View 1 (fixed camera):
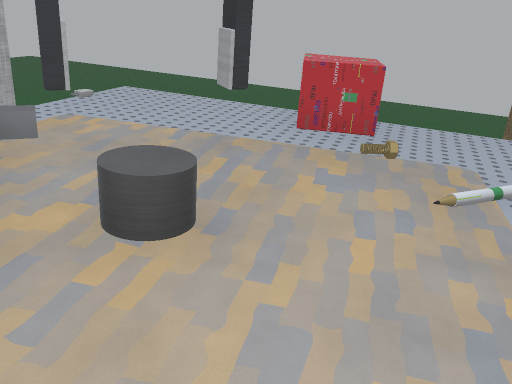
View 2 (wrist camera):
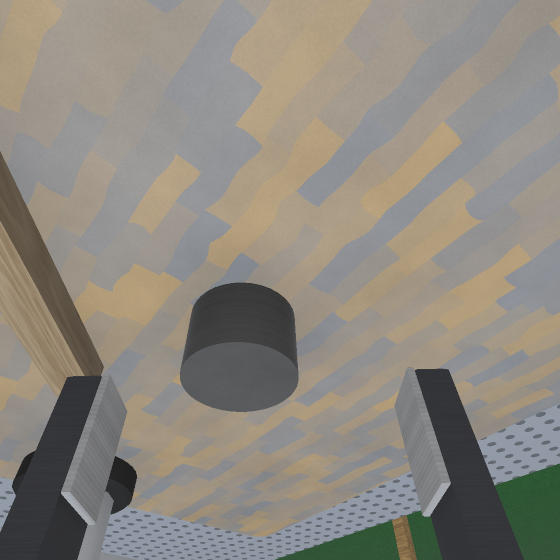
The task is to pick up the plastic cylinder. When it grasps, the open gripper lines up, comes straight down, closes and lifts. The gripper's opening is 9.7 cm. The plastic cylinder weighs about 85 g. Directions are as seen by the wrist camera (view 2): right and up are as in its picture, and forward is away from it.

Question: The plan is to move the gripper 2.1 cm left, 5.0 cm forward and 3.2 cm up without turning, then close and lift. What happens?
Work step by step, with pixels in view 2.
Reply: Open fingertips: [116, 295] and [324, 291]
Their height above the table: 1.3 cm
Way in: clear.
The fingers overlap it by 2.5 cm from their tips.
They only catch its edge, so the first finger pushes it aside.
Answer: A finger catches its edge, and pushes it aside.

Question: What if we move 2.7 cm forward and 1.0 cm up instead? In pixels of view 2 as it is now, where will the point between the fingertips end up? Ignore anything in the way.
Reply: [263, 347]

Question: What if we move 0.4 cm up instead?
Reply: [260, 379]

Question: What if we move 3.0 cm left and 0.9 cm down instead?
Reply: [172, 417]

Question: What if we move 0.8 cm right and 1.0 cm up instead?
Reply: [282, 361]
